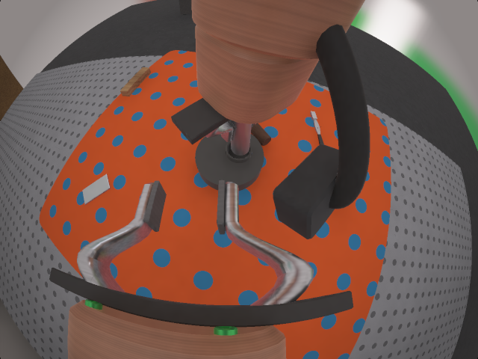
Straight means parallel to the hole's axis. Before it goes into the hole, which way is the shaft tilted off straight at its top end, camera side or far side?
Camera side

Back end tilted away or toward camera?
toward

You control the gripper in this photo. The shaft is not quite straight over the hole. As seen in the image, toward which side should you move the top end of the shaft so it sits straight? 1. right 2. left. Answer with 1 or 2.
1

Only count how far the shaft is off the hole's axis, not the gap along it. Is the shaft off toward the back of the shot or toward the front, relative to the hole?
Toward the front

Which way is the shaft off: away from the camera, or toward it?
toward

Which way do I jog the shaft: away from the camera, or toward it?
away
